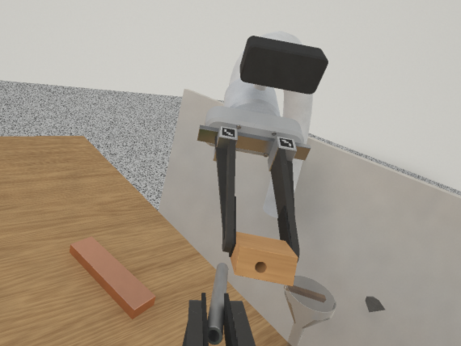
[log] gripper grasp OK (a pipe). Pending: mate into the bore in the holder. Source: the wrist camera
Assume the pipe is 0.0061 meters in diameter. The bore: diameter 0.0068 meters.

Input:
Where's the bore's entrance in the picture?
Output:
[260, 267]

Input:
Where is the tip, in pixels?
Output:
[222, 268]

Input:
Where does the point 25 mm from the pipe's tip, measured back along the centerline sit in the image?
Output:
[219, 289]

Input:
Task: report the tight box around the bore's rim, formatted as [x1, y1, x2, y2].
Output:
[255, 261, 266, 273]

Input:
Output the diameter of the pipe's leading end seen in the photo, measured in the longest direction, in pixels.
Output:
12

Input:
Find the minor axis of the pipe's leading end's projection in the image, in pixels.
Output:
11

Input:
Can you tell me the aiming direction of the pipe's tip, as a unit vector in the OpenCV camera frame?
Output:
[0.16, 0.08, 0.98]

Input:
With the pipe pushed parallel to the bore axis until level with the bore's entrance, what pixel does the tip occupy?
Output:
[218, 248]

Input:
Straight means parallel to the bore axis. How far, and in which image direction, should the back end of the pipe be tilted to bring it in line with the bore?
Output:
6.0° to the right

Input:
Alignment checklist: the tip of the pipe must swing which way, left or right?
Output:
left

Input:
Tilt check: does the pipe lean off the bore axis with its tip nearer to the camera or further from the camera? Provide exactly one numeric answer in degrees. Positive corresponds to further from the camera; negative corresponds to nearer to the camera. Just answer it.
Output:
5.7

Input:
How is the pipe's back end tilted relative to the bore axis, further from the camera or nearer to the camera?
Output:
nearer

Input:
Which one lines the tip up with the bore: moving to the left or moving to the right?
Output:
right

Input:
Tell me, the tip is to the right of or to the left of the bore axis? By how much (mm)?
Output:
20.6 mm left

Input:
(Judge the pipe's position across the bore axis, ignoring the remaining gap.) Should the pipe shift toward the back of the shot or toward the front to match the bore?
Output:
Toward the back

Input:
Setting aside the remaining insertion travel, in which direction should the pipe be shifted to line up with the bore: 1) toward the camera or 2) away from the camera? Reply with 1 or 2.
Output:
2
